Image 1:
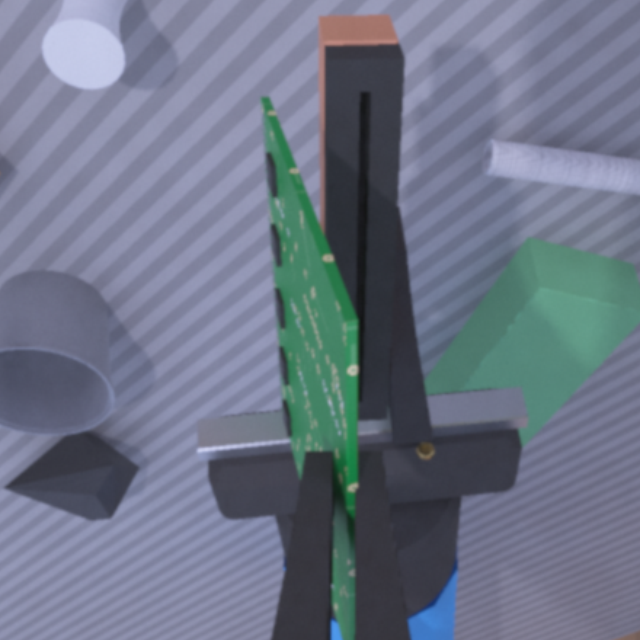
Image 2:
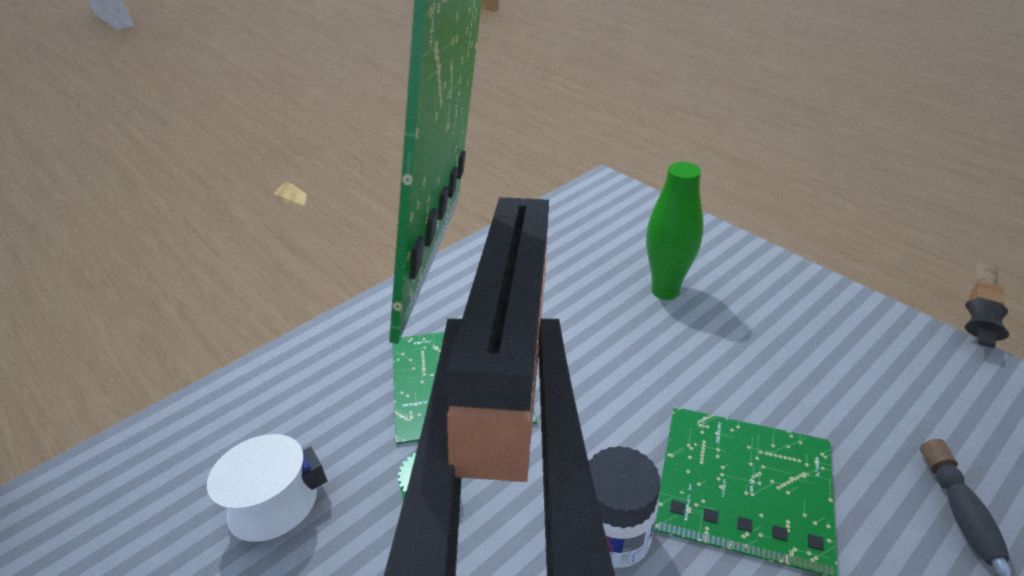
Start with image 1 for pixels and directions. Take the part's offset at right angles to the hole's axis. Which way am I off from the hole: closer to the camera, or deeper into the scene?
Closer to the camera.
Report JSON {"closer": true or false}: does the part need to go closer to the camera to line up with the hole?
{"closer": false}
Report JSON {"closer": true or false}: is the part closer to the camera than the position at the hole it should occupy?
{"closer": true}
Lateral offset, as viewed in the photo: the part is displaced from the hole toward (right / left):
Left
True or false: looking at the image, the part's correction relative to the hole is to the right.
True
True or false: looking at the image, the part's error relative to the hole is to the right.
False
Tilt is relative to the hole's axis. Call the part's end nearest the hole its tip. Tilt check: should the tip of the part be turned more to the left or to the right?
right
